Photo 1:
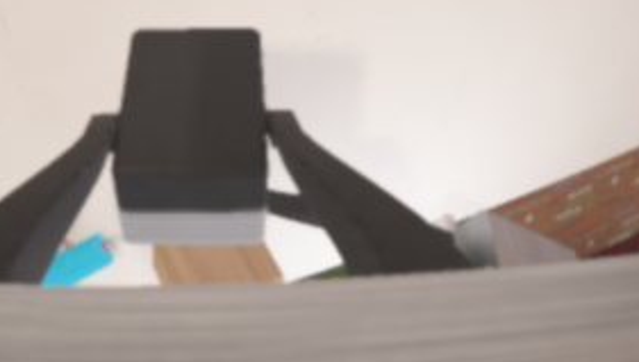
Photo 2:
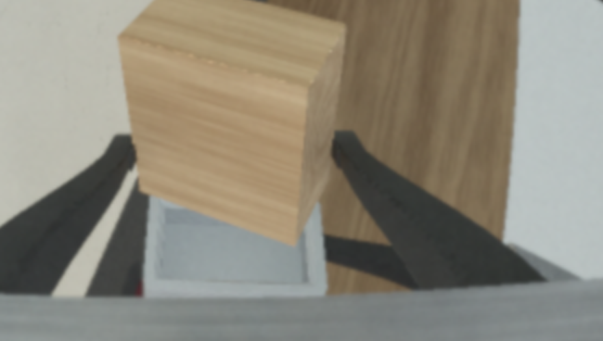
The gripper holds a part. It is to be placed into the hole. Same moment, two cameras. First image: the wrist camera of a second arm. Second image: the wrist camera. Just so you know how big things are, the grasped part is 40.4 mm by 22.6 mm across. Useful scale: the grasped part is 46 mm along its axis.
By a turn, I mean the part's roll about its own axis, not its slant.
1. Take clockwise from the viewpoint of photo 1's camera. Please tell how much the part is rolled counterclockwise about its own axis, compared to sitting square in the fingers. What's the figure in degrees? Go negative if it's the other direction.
25.6

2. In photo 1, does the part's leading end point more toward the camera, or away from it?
Toward

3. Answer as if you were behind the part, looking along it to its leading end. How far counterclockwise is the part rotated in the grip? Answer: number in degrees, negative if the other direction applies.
-25.6

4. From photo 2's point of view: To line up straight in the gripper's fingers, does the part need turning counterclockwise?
Yes

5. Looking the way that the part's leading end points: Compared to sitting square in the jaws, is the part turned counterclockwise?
No
